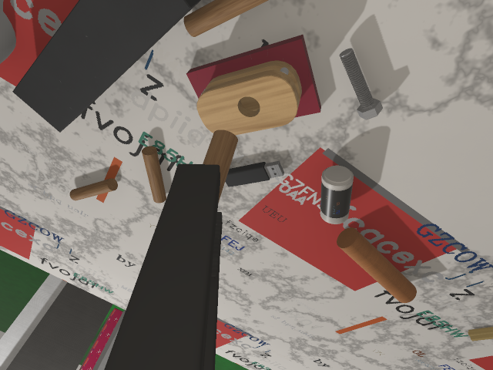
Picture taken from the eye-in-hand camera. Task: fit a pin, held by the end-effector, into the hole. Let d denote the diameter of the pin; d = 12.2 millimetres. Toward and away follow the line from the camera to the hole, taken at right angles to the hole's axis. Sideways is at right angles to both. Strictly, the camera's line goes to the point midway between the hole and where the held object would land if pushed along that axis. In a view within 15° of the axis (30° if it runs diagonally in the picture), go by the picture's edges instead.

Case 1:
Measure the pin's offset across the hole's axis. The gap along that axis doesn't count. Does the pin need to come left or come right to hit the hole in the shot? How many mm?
Right, 4.2 mm
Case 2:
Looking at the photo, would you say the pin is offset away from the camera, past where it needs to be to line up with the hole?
No
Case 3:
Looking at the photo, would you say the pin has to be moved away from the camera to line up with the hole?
Yes
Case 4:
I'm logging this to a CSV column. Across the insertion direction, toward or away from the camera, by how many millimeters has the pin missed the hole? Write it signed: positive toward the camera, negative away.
9.2
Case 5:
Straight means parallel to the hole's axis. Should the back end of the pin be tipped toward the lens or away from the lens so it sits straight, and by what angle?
Toward the lens, 20°
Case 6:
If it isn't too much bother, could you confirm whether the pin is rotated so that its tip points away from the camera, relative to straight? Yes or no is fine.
No
